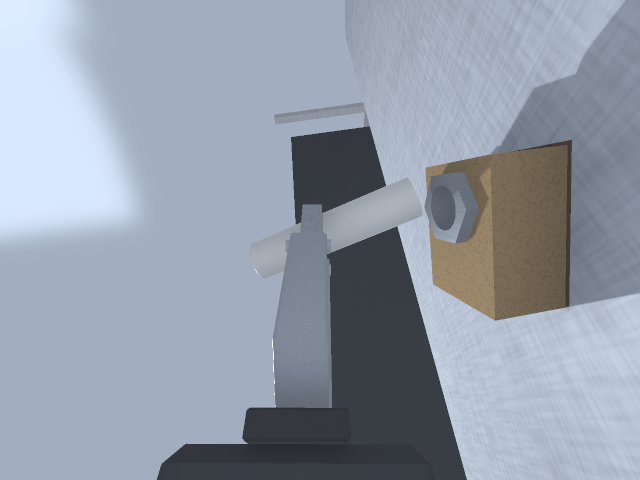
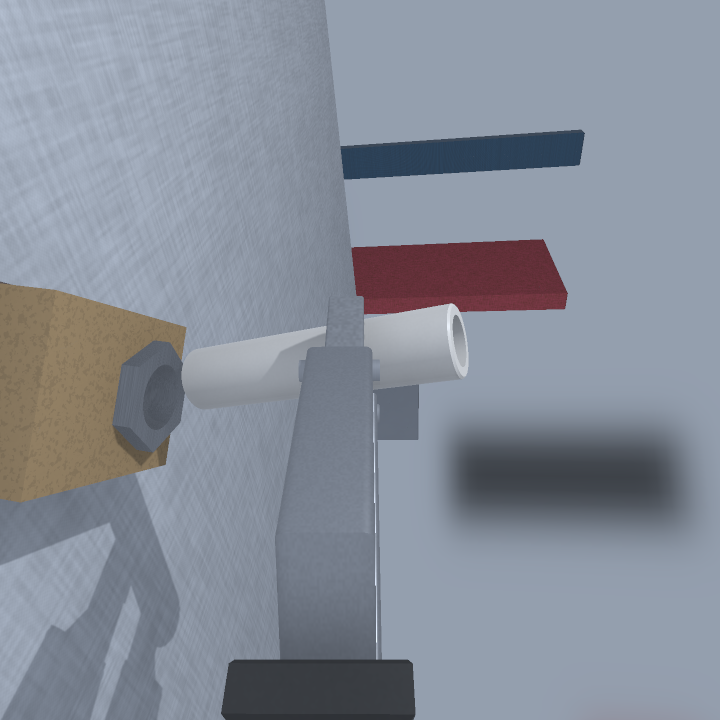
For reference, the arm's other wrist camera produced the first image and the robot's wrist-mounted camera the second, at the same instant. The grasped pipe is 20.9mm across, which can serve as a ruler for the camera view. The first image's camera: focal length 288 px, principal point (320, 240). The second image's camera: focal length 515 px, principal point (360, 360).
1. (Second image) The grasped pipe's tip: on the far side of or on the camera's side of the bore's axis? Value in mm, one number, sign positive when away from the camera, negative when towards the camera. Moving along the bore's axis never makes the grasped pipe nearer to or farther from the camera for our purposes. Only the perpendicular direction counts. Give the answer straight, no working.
6.3

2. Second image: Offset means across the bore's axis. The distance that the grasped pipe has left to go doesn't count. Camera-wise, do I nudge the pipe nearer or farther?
nearer

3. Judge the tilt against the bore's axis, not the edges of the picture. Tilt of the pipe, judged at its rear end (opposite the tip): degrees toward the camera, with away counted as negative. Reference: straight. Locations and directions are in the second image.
17°

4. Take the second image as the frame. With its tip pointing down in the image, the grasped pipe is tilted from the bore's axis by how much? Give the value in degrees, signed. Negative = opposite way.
12

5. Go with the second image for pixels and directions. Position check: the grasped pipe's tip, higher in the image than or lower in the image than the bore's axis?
higher

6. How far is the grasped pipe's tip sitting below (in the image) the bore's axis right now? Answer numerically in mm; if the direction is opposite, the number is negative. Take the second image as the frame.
-7.9
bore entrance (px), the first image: (442, 208)
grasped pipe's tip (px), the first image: (413, 197)
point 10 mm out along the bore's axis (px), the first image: (422, 211)
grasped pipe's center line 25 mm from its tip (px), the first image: (366, 216)
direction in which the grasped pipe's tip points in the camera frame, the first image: [0.91, -0.37, -0.18]
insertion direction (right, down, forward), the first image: [0.98, -0.14, 0.10]
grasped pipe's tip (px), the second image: (203, 379)
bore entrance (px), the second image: (161, 397)
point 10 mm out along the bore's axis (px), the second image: (190, 401)
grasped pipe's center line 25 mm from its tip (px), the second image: (265, 369)
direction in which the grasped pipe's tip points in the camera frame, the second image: [-0.91, 0.13, 0.40]
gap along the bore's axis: 10.4 mm
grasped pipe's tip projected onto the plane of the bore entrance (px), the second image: (175, 375)
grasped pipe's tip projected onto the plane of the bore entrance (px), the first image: (433, 194)

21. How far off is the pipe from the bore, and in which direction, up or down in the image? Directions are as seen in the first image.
7.3 mm up

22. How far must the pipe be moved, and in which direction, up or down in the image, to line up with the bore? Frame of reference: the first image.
7.3 mm down
